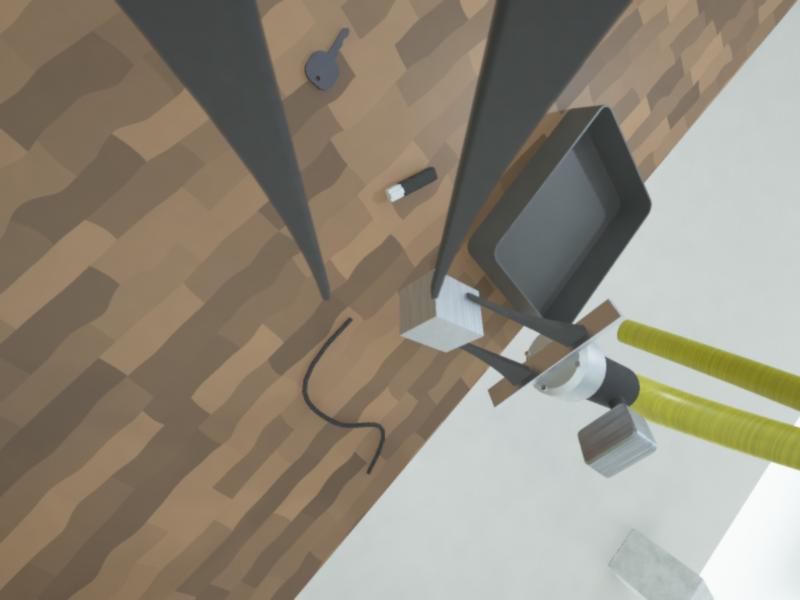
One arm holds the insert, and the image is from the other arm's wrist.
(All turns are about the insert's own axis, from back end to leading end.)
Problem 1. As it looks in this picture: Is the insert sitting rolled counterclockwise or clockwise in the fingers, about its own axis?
clockwise
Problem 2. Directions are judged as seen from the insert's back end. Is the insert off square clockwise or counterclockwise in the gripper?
counterclockwise
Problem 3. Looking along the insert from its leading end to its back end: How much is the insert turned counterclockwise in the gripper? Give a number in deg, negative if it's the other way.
-17.3
